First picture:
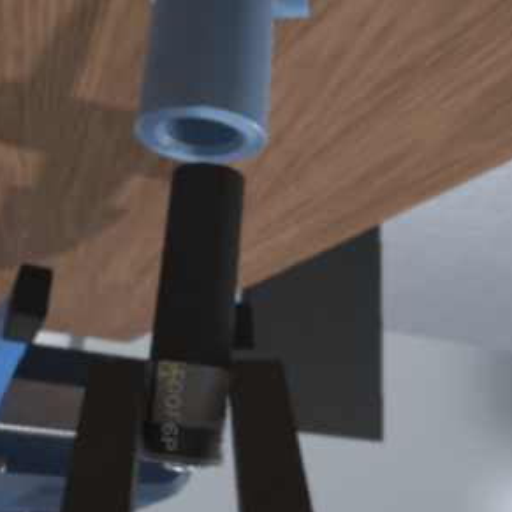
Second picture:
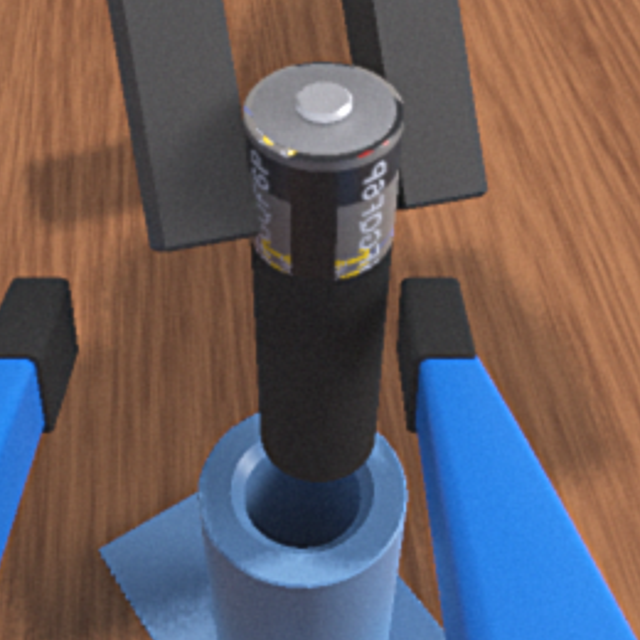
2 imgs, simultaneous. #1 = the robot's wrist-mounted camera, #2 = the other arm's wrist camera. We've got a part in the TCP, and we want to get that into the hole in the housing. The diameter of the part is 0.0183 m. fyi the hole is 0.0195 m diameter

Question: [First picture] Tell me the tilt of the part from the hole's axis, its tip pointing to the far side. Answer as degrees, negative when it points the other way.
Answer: 0
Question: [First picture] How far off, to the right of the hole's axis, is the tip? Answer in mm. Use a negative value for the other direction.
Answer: +3.4
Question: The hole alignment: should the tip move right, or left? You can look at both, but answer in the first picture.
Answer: left
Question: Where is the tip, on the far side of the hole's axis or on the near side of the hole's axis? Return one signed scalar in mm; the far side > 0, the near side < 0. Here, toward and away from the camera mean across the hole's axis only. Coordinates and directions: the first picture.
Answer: -2.2
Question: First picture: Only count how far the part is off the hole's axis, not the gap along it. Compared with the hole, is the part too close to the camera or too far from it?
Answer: Too close
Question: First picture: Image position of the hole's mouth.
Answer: [199, 138]
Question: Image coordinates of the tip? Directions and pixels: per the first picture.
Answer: [208, 175]
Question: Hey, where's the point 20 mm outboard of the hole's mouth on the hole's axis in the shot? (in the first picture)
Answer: [191, 210]
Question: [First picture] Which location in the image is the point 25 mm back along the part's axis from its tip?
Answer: [198, 273]
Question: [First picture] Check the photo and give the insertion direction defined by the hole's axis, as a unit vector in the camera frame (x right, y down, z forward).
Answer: [0.11, -0.92, 0.37]
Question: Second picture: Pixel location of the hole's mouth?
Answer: [302, 488]
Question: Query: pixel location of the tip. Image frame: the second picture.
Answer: [318, 433]
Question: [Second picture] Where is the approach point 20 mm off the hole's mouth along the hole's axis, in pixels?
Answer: [302, 417]
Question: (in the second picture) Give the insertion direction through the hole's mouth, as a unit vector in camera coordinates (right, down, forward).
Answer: [0.00, 0.69, 0.72]
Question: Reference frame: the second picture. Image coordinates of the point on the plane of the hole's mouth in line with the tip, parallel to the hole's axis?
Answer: [317, 471]
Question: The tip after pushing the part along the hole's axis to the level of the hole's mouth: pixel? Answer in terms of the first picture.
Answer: [212, 135]
